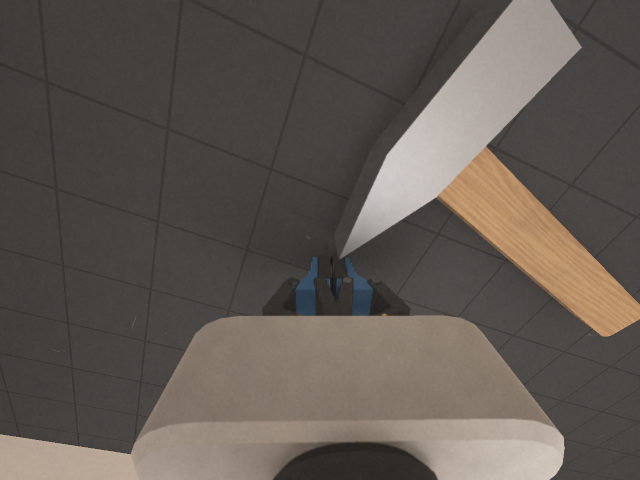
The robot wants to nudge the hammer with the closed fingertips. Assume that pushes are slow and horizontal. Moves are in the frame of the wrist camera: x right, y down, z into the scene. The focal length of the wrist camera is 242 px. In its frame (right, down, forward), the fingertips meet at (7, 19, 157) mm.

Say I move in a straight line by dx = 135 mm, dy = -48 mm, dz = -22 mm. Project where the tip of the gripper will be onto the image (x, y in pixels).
(574, 187)

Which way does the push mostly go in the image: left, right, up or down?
right

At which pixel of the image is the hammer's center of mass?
(443, 148)

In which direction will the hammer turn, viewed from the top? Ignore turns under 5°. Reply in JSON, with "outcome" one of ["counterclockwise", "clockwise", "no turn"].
{"outcome": "counterclockwise"}

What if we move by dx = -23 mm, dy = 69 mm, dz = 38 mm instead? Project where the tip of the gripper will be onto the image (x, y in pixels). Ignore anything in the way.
(300, 349)
